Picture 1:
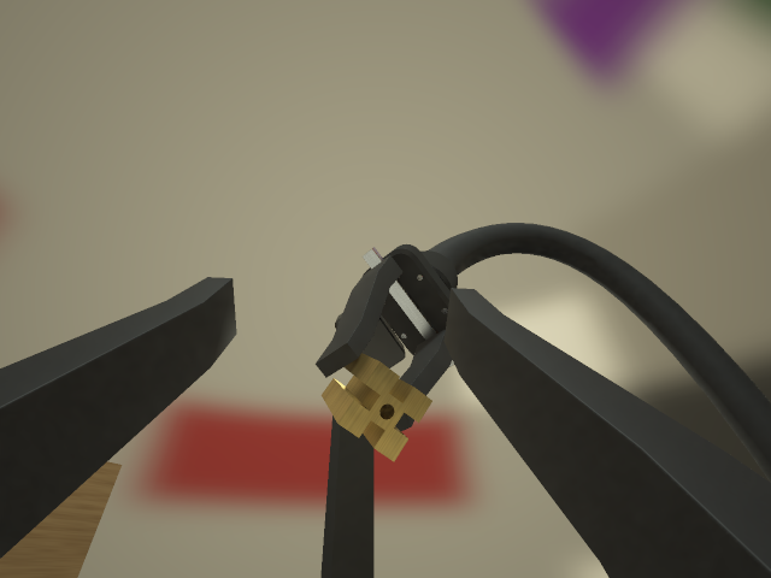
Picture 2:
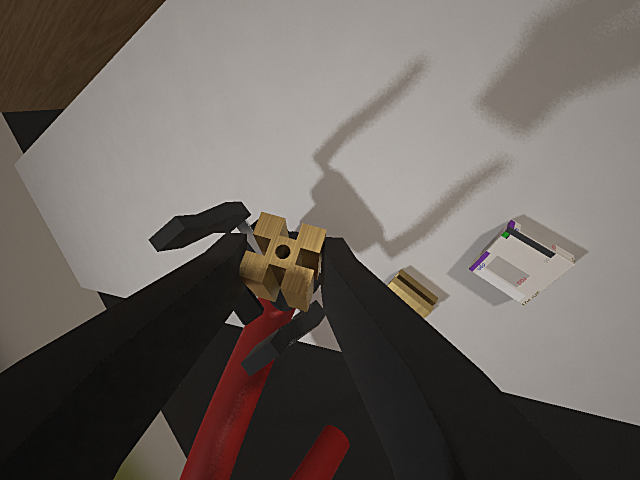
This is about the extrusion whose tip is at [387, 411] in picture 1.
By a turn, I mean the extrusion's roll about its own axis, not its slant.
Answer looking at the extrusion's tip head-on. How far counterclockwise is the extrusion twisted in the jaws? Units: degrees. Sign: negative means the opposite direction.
15
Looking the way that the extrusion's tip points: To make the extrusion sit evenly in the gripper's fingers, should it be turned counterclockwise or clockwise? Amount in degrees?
counterclockwise, 15°
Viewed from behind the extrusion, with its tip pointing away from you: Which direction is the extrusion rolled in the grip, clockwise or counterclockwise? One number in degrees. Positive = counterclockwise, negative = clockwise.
-15
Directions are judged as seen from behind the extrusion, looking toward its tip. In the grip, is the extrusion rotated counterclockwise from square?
no
